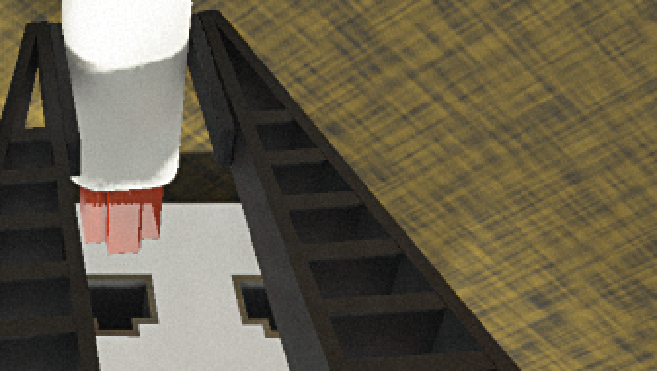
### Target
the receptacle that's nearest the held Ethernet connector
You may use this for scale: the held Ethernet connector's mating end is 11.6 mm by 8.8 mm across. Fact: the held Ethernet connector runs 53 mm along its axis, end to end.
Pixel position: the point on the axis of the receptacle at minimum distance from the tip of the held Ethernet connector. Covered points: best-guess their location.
(118, 224)
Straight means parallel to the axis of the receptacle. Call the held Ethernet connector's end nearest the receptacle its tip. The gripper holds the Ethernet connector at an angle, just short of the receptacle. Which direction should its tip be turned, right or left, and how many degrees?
Left, 1.7 degrees
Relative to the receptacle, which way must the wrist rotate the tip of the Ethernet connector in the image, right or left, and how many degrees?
Left, 1.7 degrees
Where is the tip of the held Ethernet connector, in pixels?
(118, 224)
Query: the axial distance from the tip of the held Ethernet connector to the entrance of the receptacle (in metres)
0.0195
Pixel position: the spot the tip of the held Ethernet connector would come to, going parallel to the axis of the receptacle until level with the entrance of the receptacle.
(112, 299)
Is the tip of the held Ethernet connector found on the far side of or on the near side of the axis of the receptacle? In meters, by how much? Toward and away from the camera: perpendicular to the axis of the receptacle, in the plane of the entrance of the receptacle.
0.0001 m to the near side
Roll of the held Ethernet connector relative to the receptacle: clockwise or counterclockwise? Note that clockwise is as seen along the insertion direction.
Counterclockwise
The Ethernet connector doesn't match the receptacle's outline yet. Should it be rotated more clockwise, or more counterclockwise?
It should be rotated more clockwise.
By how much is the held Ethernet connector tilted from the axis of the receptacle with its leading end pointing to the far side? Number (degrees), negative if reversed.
+1.7
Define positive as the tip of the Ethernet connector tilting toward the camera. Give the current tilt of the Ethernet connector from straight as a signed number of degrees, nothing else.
-1.7
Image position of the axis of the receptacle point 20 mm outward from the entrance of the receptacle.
(118, 222)
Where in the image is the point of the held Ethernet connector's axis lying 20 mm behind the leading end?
(121, 138)
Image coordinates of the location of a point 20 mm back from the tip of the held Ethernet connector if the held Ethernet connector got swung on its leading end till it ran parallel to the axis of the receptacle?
(125, 136)
